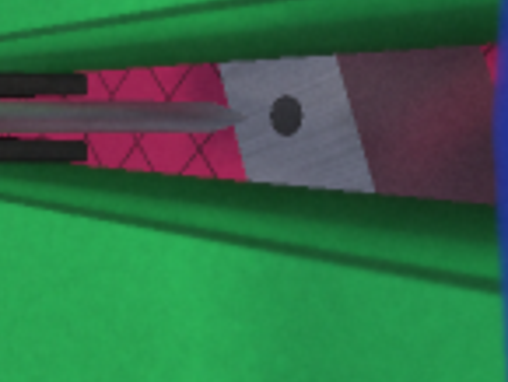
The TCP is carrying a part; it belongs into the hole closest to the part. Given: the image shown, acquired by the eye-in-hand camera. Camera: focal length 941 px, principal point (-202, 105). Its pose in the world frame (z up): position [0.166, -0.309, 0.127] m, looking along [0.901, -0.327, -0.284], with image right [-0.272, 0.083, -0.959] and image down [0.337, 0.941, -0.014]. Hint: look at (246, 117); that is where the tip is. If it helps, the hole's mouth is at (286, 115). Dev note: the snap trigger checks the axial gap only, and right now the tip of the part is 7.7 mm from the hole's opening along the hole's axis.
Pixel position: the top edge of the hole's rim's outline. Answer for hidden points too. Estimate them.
(286, 95)

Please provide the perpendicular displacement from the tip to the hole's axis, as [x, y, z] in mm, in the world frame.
[0.4, -0.5, 0.0]

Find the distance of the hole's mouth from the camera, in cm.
16.0 cm

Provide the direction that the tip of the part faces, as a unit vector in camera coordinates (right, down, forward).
[0.96, 0.01, 0.28]

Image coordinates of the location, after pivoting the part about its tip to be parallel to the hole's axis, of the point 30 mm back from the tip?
(69, 115)

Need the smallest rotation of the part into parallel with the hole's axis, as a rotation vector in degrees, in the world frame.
[0, 0, 0]

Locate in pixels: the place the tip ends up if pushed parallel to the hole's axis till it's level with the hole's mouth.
(288, 118)

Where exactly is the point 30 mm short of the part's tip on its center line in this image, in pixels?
(69, 116)

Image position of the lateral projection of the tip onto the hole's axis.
(244, 115)

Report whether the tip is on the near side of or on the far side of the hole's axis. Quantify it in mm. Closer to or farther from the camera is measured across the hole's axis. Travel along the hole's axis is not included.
Near side, 1 mm

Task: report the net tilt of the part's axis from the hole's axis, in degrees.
0°
